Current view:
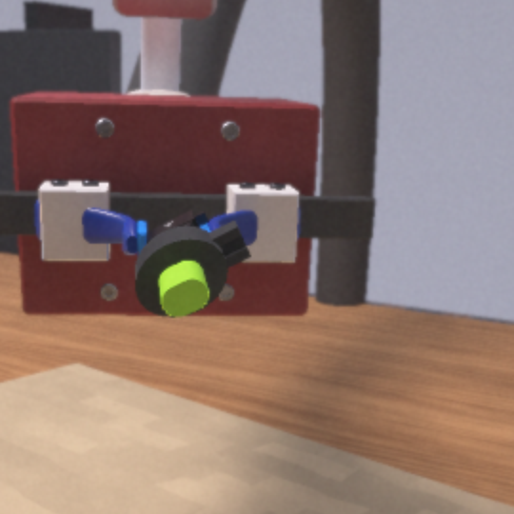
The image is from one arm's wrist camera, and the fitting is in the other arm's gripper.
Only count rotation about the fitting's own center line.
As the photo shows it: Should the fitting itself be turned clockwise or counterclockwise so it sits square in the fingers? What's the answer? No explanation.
clockwise
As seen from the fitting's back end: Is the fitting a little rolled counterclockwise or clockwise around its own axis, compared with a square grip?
clockwise
